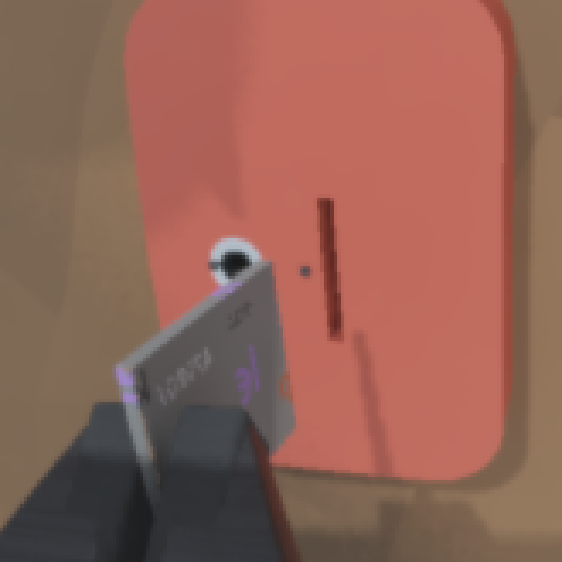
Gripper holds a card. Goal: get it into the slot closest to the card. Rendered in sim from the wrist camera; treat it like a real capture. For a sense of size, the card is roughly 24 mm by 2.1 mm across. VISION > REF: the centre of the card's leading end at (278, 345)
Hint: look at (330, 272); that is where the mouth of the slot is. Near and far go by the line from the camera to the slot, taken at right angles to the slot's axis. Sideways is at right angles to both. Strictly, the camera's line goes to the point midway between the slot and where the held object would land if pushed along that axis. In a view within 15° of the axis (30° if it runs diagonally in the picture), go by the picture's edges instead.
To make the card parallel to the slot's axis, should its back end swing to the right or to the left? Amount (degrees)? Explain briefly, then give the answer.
Leading end at (278, 345)
30 mm back along its center line: (158, 464)
If it were straight, that would be at (184, 483)
The difference has a component of 32.2 px to the left
At about 9.66 px/mm, that's 32.2 / 9.66 = 3.3 mm
Its back end leans asin(3.3 / 30) = 6° that way, so its leading end points to the right
Answer: Right, 6°
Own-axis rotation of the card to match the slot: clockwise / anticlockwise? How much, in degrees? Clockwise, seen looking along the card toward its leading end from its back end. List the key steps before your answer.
Across its leading end, its midline runs from (266, 259) to (291, 425)
Matched to the slot, that would run from (270, 259) to (287, 424)
So it's rolled about 3° anticlockwise
Answer: Clockwise, 3°
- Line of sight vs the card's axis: 37°
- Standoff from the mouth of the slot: 23.8 mm
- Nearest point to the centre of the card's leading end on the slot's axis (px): (277, 345)
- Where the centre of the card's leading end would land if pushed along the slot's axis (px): (330, 272)
